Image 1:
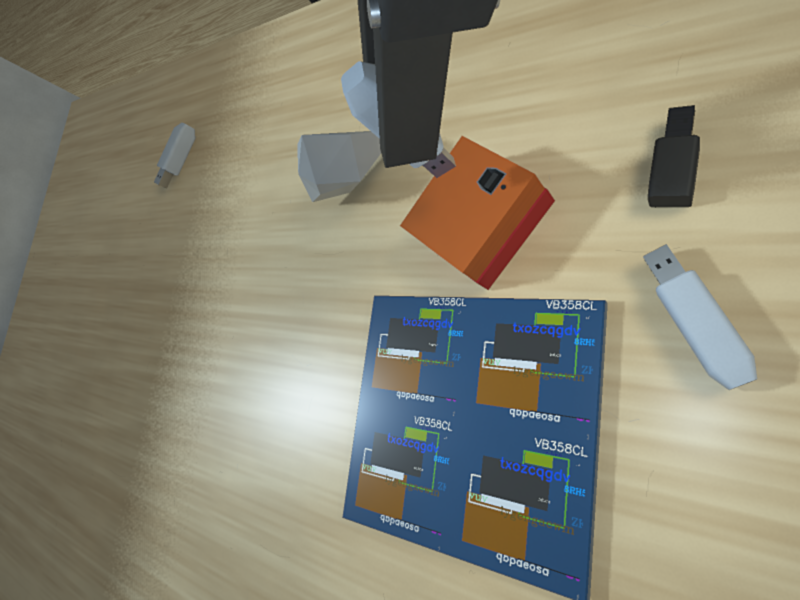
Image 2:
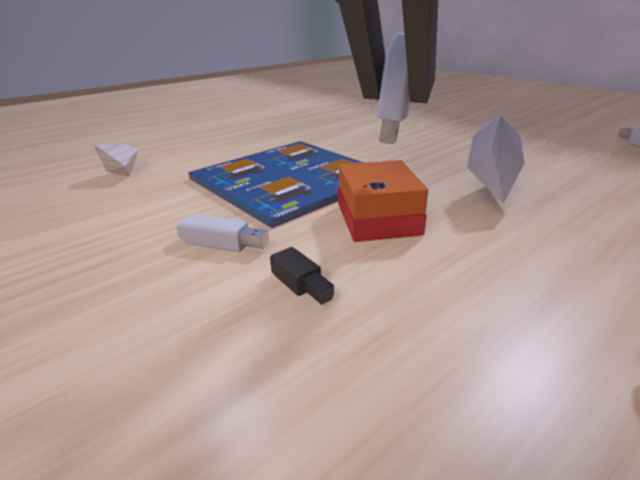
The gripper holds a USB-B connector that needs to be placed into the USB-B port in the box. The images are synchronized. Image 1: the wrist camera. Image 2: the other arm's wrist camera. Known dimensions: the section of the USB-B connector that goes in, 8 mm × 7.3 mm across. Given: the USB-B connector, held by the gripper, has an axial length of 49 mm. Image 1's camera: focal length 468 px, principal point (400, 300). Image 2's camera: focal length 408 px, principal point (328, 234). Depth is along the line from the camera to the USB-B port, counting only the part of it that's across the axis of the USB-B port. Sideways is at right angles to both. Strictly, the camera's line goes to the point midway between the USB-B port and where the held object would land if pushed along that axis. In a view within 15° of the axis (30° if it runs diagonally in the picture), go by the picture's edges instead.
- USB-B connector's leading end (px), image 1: (444, 164)
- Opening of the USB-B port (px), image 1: (490, 179)
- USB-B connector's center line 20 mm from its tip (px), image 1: (412, 134)
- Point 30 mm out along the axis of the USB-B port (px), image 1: (456, 140)
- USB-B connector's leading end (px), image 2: (388, 141)
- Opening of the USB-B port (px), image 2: (378, 185)
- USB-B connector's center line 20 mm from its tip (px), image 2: (395, 100)
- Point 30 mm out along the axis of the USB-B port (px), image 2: (381, 126)
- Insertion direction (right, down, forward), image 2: [0.02, 0.86, 0.50]
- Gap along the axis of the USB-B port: 20 mm
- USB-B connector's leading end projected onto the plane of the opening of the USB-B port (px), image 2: (385, 179)
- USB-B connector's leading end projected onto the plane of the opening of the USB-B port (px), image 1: (468, 188)
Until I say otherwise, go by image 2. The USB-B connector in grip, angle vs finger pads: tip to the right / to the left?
Left
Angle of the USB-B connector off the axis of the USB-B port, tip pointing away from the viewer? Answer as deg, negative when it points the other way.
-1.5
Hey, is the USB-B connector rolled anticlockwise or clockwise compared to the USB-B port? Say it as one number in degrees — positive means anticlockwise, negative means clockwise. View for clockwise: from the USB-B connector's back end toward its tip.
-32.8
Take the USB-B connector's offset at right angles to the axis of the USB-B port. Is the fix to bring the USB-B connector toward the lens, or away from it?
Toward the lens, 8 mm.
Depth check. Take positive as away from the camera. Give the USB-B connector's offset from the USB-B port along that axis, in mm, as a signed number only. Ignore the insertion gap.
+8
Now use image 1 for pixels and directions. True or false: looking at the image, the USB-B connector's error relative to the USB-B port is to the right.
False
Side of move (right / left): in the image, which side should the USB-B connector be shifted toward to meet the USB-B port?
Right
